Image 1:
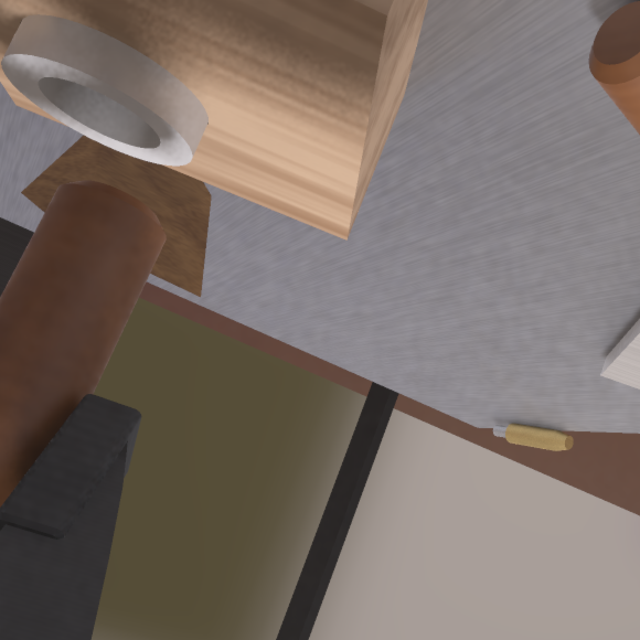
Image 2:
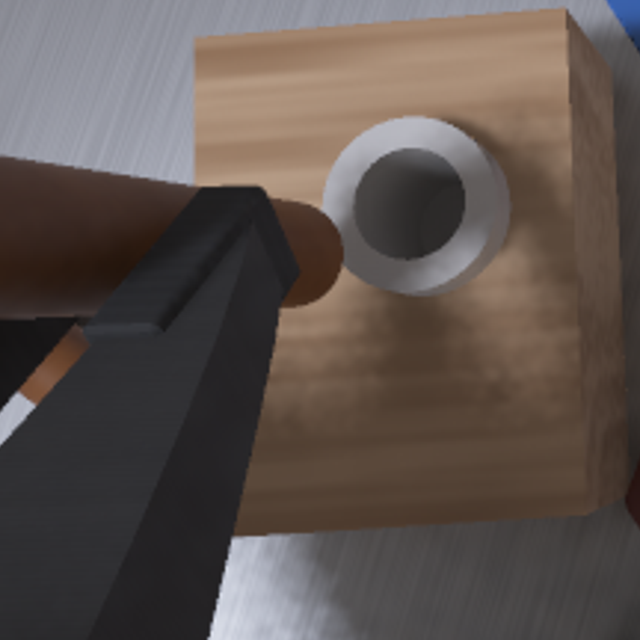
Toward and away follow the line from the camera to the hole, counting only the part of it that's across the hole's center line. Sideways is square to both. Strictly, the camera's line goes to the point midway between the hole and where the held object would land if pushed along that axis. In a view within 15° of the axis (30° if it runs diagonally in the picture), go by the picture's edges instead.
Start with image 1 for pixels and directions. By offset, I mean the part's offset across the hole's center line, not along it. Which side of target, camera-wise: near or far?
Near.

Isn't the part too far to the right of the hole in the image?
Yes

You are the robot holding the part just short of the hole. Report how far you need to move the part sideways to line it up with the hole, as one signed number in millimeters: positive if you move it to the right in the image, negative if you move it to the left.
-5.8 mm

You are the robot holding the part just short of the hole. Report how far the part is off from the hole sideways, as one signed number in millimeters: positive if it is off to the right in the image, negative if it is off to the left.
+5.8 mm

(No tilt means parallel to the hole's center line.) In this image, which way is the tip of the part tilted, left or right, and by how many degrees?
Right, 1.7 degrees

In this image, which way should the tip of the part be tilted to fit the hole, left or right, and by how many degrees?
Left, 1.7 degrees

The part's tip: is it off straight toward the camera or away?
Away, by 5.3°.

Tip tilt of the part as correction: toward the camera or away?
As correction, the tip should be tilted 5.3° toward the camera.
